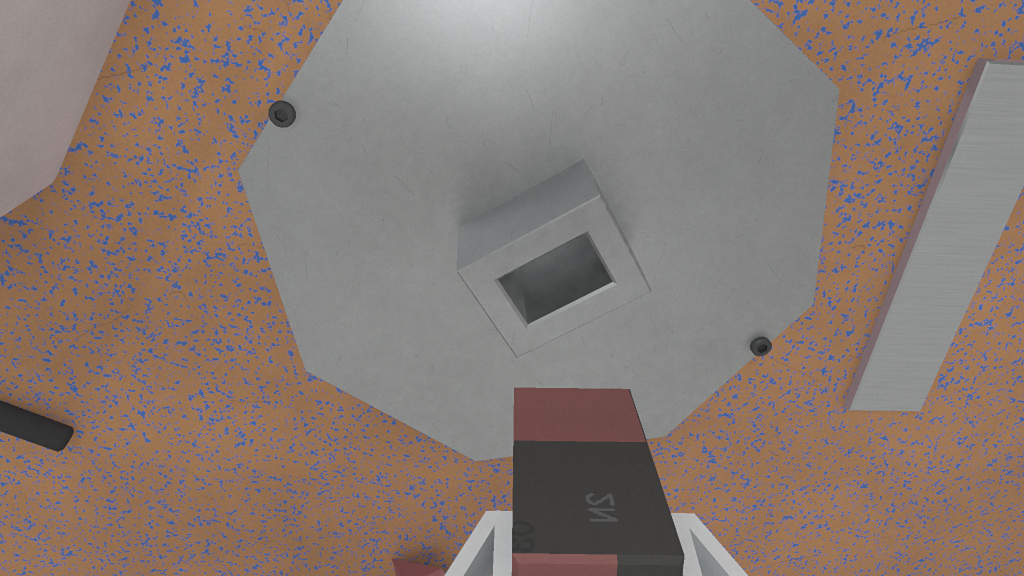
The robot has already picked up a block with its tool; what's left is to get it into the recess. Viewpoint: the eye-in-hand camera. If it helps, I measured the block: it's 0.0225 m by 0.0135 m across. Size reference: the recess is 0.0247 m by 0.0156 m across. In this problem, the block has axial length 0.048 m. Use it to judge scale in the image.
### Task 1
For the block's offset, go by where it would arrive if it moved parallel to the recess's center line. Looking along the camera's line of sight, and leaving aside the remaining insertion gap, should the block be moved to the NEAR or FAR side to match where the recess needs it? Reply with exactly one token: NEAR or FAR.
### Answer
NEAR
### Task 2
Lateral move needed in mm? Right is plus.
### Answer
3.2 mm
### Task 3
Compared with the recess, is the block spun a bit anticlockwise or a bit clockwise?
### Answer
clockwise
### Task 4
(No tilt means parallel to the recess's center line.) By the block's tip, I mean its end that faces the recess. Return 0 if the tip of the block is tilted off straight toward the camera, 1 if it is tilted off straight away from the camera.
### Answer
1
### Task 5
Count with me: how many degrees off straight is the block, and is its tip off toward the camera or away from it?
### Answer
11 degrees, away from the camera.
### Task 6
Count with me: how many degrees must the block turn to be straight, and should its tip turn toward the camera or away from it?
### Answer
11 degrees, toward the camera.
